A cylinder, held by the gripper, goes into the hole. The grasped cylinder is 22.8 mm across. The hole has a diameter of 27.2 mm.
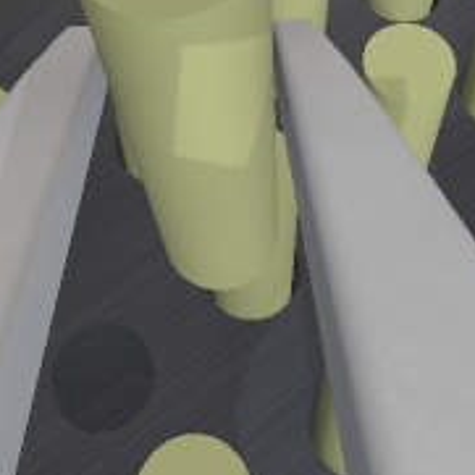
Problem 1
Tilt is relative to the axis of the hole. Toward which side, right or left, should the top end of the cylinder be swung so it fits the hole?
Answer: right

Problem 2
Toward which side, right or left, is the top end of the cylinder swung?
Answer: left

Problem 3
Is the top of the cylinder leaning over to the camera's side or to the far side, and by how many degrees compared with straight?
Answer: To the camera's side, 4 degrees.

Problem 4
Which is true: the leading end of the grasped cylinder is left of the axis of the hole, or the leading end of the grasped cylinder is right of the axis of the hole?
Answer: right

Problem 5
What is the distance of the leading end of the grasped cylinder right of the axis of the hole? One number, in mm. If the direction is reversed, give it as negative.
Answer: 33

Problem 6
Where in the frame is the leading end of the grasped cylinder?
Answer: (220, 230)

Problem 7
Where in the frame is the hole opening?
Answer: (102, 376)

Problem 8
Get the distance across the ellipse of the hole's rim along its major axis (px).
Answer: 112 px

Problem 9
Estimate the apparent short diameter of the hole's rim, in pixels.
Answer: 100 px

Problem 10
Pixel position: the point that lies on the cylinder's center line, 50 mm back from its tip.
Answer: (203, 135)

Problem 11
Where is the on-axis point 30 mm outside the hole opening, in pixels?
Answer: (88, 341)

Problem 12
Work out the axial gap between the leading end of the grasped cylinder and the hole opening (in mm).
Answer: 89 mm

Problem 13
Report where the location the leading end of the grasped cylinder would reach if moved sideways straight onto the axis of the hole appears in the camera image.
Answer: (51, 249)

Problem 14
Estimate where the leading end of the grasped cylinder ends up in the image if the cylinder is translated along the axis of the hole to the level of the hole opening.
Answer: (229, 361)

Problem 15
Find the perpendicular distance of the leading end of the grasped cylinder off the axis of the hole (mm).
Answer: 33 mm
